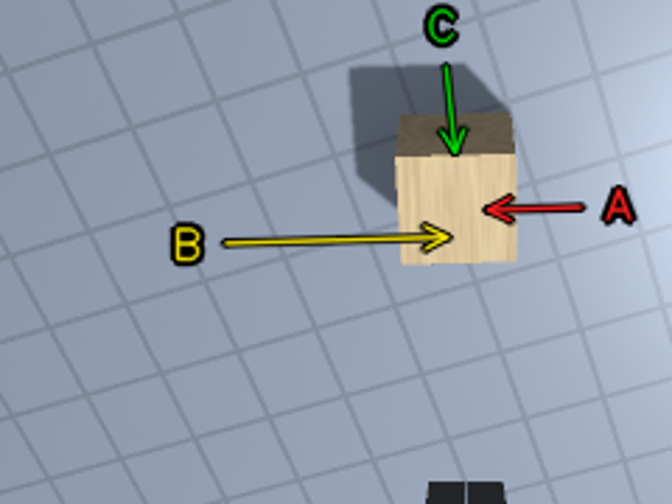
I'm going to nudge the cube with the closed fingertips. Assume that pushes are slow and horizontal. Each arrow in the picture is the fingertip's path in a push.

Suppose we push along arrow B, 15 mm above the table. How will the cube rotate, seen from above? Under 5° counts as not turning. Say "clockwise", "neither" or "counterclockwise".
counterclockwise
